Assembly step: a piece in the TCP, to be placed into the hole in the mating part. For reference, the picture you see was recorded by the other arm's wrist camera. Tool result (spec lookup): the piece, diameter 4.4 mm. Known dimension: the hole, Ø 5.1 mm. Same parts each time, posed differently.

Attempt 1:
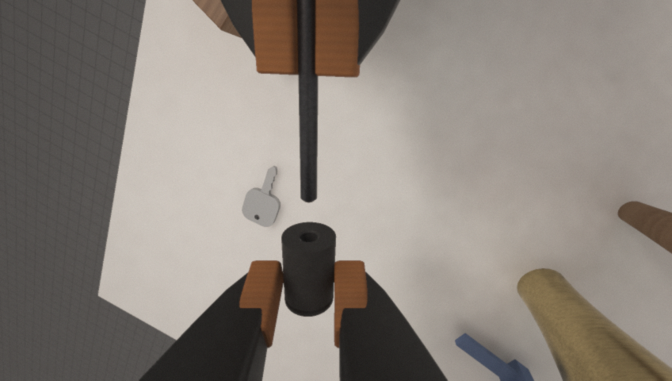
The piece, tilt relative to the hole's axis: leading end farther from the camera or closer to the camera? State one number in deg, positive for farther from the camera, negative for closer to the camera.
0
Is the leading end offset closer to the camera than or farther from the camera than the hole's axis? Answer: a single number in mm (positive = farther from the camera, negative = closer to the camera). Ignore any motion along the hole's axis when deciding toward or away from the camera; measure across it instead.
0
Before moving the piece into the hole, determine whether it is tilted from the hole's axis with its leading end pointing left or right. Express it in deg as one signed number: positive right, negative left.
0
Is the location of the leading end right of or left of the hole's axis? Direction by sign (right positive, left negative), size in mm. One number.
0
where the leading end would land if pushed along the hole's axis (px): [309, 235]
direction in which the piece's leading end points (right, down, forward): [-0.04, 0.91, 0.40]

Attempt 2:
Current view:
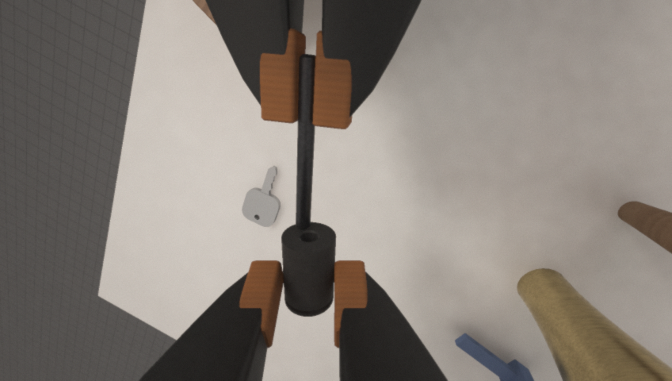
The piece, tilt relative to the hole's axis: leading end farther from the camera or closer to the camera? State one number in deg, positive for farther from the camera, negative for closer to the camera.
1
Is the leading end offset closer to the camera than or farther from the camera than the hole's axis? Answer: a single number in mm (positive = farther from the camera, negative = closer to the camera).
5
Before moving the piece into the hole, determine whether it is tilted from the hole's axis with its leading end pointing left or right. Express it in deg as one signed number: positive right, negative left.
-2
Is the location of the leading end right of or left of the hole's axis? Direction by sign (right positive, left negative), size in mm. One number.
-2
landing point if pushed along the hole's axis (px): [302, 227]
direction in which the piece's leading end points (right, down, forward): [-0.08, 0.91, 0.41]

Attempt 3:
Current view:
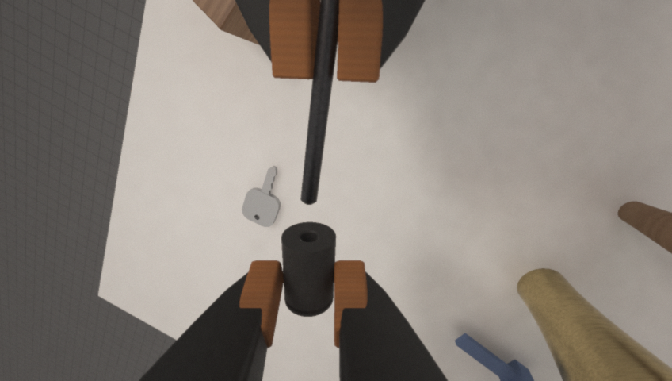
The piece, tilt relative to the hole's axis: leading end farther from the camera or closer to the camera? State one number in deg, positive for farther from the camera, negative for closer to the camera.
2
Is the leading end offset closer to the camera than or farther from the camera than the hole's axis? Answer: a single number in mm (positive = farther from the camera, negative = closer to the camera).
0
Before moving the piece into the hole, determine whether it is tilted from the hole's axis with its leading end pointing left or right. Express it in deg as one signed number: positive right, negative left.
-6
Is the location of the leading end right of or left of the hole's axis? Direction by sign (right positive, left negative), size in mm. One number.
0
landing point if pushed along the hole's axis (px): [308, 235]
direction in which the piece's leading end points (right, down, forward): [-0.15, 0.90, 0.42]

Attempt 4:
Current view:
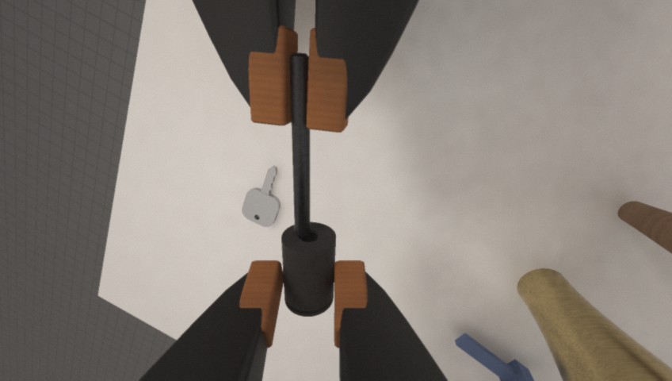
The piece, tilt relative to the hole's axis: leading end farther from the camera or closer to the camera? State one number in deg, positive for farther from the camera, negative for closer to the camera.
0
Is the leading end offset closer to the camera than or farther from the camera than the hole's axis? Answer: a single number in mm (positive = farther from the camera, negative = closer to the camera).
1
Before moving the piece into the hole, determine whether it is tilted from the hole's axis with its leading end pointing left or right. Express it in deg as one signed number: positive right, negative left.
0
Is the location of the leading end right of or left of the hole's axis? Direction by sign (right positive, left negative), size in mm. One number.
-2
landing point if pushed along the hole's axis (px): [302, 234]
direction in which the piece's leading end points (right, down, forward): [-0.04, 0.91, 0.40]
